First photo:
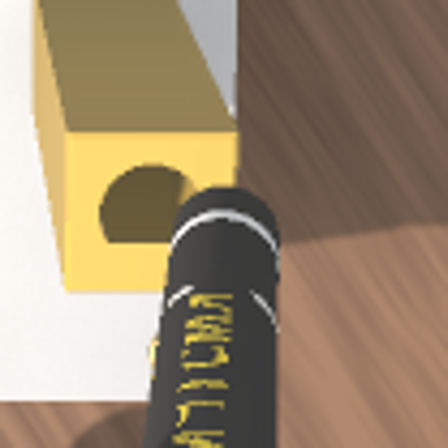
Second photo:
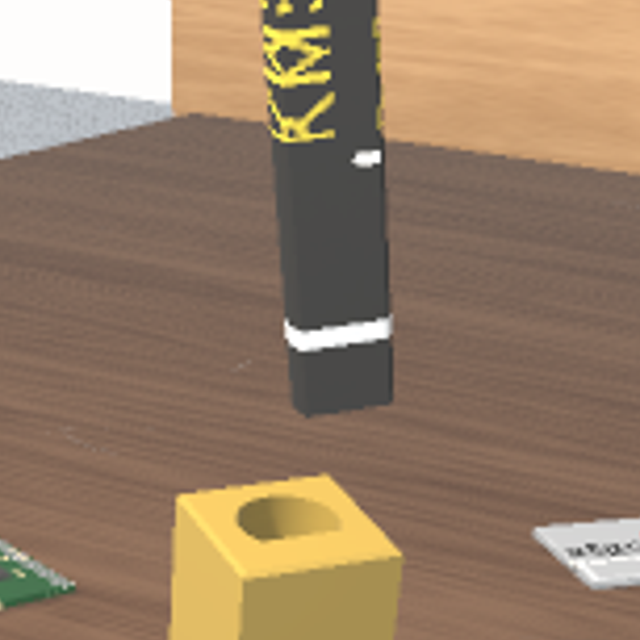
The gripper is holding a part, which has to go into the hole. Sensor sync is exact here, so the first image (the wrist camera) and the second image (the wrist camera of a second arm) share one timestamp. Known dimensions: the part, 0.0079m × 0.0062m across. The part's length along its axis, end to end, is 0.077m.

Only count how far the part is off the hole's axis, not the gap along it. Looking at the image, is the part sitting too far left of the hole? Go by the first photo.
No
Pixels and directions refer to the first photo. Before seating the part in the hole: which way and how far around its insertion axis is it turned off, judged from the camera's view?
clockwise 12°
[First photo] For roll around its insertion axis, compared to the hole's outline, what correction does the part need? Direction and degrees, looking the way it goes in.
Counterclockwise 12°
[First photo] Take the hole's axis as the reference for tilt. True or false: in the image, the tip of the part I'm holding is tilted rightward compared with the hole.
True
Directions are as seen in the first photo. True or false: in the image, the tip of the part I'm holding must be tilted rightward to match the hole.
False
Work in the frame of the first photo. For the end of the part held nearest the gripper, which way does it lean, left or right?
left
